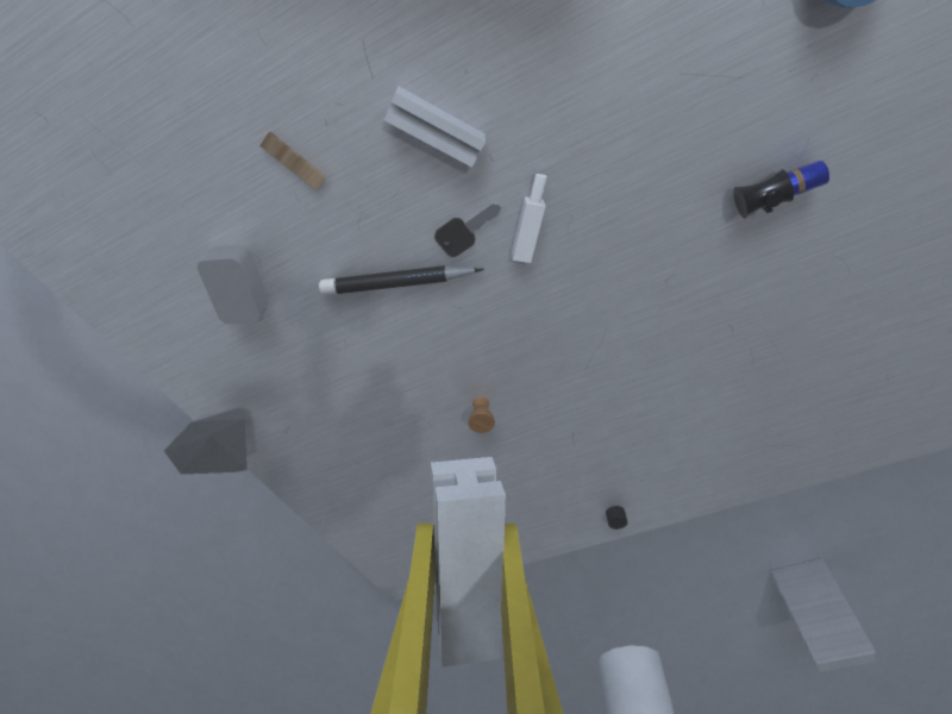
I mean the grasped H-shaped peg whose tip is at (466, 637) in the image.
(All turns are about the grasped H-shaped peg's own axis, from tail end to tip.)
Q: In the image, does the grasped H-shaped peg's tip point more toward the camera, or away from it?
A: Away
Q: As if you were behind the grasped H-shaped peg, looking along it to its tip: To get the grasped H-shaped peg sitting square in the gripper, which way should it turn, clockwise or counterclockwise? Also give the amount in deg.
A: Clockwise, 9.0°
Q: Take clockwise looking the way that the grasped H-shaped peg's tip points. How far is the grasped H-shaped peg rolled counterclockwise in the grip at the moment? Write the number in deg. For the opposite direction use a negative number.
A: 9.0
